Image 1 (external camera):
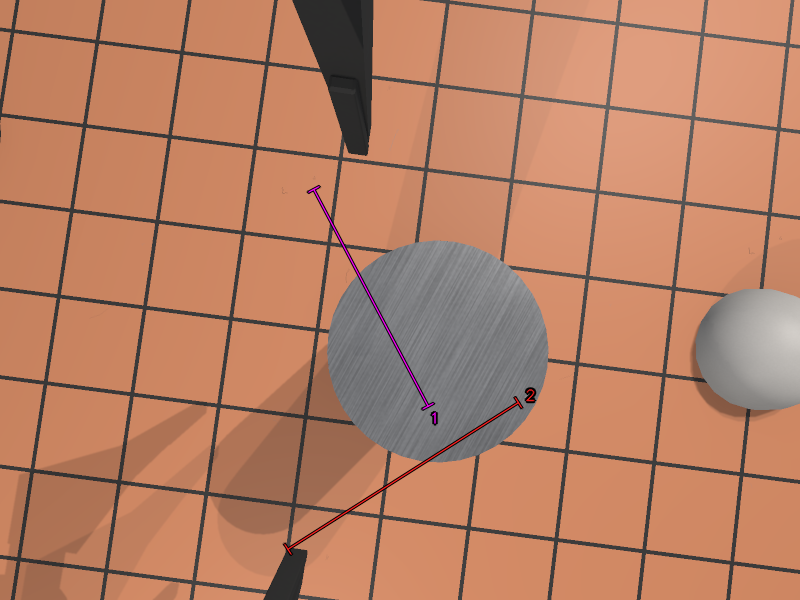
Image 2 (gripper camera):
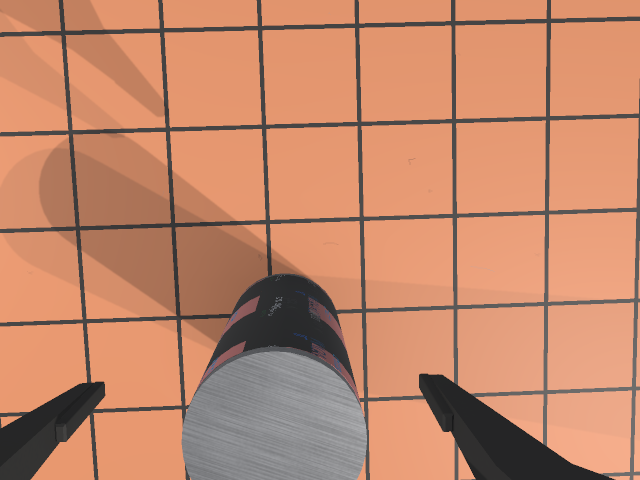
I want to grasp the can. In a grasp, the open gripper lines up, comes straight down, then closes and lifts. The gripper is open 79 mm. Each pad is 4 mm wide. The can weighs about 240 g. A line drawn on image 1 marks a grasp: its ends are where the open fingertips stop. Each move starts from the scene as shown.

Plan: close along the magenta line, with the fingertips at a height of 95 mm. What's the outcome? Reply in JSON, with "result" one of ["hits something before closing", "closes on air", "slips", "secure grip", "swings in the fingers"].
{"result": "hits something before closing"}

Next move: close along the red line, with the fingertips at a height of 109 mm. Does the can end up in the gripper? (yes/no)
no
